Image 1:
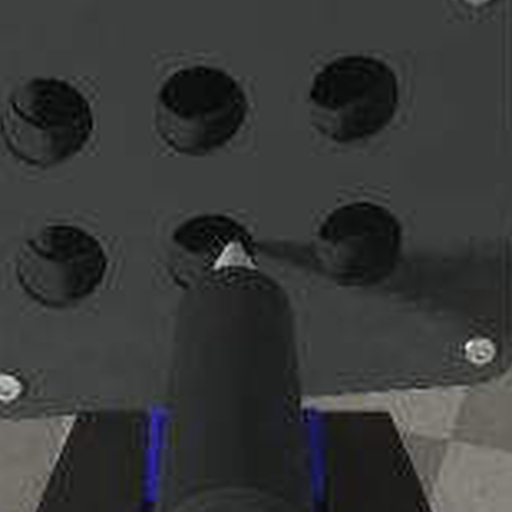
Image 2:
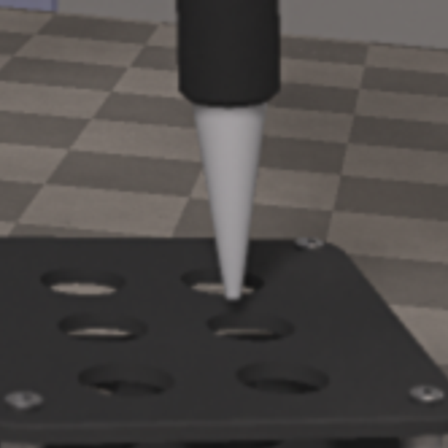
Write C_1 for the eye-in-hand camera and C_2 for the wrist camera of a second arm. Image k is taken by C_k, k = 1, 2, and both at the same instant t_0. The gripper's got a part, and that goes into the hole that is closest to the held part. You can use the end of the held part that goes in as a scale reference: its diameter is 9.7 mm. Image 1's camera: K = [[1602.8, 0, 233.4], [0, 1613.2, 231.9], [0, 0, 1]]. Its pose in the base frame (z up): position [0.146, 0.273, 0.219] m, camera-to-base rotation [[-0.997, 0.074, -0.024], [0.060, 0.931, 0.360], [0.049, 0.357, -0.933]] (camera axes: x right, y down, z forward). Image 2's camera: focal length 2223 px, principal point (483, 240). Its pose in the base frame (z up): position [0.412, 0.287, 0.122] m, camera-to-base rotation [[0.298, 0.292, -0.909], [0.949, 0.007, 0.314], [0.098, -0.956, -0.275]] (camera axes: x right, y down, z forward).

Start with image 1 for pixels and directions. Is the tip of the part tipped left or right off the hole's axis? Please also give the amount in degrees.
Right, 2°
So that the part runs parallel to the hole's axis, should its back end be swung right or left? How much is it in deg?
Right, 2°
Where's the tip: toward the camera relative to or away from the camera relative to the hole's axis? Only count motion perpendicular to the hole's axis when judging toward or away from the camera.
Toward
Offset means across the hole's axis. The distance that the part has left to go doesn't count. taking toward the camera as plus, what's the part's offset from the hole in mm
+1.9 mm
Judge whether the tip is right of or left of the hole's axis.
Right
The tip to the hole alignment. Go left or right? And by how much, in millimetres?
Left, 3.0 mm
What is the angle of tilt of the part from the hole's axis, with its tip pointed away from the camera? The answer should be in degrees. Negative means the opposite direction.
5
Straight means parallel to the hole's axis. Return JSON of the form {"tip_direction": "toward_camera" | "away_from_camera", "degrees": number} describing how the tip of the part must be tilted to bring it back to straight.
{"tip_direction": "toward_camera", "degrees": 5}
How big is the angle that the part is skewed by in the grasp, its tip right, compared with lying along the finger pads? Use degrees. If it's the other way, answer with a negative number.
0
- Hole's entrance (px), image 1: (211, 256)
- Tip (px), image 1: (233, 249)
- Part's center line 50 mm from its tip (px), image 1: (233, 398)
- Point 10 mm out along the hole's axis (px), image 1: (213, 286)
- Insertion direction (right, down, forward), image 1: [-0.05, -0.36, 0.93]
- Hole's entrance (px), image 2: (251, 326)
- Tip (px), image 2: (233, 295)
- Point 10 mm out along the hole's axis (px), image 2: (256, 252)
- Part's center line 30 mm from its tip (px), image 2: (229, 73)
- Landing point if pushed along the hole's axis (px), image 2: (231, 319)
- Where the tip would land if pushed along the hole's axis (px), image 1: (232, 239)
